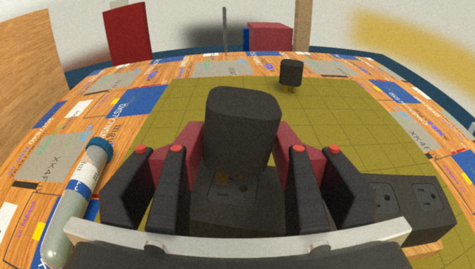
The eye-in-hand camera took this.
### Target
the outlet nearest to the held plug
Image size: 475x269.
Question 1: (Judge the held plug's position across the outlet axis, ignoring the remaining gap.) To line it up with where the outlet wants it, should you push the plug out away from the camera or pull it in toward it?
Pull in
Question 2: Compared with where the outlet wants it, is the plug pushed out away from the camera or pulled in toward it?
Pushed out
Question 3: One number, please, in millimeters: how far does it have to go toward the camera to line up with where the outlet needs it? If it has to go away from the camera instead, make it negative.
+4.3 mm
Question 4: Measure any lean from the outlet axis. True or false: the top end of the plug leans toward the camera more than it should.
False
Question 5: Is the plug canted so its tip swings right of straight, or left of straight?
Left
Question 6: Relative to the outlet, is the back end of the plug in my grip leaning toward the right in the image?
Yes
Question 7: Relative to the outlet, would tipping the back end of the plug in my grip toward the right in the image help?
No
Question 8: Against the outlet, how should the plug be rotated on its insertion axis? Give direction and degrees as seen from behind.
Clockwise 10.2°
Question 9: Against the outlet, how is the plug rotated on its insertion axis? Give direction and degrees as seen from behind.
Anticlockwise 10.2°
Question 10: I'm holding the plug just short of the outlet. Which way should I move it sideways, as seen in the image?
Right.
